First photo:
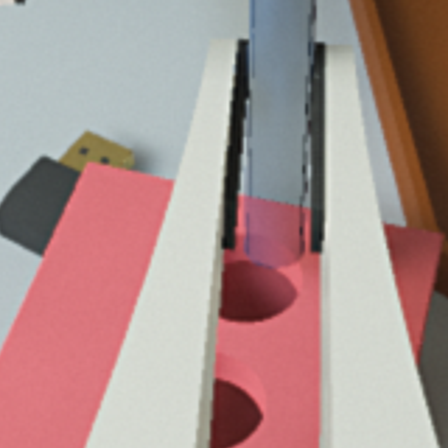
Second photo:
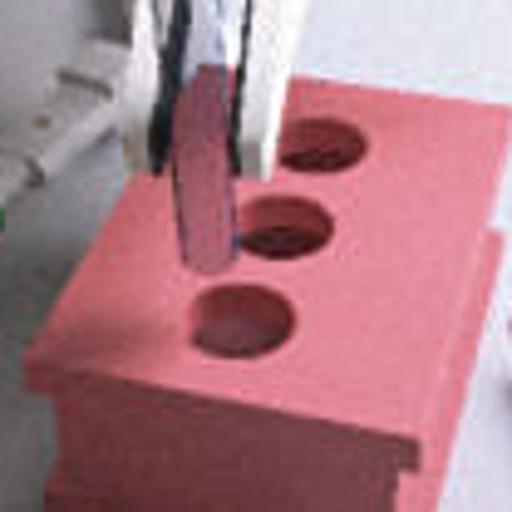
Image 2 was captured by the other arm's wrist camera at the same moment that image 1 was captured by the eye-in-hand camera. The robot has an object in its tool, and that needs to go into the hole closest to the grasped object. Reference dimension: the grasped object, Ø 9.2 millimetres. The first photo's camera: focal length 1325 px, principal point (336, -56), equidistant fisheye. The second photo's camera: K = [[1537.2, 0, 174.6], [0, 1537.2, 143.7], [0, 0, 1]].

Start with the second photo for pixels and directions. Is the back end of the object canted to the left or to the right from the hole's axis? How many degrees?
Left, 1 degree

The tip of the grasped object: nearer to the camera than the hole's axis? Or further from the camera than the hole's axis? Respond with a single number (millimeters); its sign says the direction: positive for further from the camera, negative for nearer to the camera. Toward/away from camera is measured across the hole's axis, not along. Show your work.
The second photo: tip at (209, 253), hole at (238, 319)
The first photo: tip at (274, 250), hole at (244, 277)
Let g be the gap along the axis, d the offset away from the second photo's camera, and s the offset to the right in the second photo
s ≈ -4.1 mm
In the second photo it looks 10.3 mm out along the axis: 0.75 g + 0.66 d + 0.01 s = 10.3
In the first photo it looks 4.2 mm out along the axis: 0.62 g - 0.78 d - 0.07 s = 4.2
Solving: g = 10.7 mm, d = 3.5 mm
So: 3.5

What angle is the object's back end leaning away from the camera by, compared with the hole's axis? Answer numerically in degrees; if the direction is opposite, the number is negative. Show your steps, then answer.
If it were straight, the object would be seen about 51° from end-on
It's seen about 36° from end-on
Its back end leans 51 - 36 = 15° nearer to the camera, so its tip points further from the camera
So: -15

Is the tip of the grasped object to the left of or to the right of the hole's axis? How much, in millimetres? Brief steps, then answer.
Tip at (209, 253), hole at (238, 319)
Gap along the axis ≈ 10.8 mm
Pushed straight in, it lands at (212, 306)
Its miss has a component of 25.9 px to the left
Scale that way ≈ 6.31 px/mm
Offset = 25.9 / 6.31 = 4.1 mm
So: Left, 4.1 mm
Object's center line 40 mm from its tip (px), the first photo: (282, 14)
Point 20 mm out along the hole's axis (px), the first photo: (246, 195)
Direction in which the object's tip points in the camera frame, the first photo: [-0.05, 0.92, 0.38]
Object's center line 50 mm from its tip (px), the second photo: (189, 29)
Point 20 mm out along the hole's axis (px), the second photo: (235, 219)
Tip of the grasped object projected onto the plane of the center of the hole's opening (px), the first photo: (272, 292)

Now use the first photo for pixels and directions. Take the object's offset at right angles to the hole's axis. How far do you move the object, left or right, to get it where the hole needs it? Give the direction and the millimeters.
4.5 mm left
